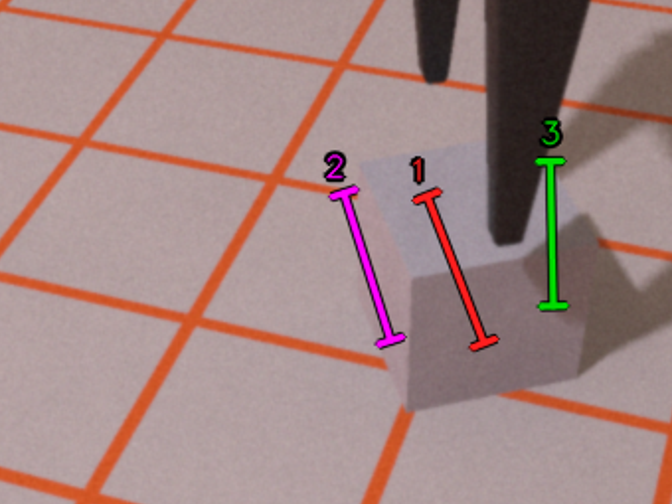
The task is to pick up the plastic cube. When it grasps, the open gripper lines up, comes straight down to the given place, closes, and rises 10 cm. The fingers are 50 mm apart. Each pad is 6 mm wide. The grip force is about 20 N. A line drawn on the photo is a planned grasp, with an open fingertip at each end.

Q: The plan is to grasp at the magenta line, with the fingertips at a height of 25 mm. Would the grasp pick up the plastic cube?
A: No
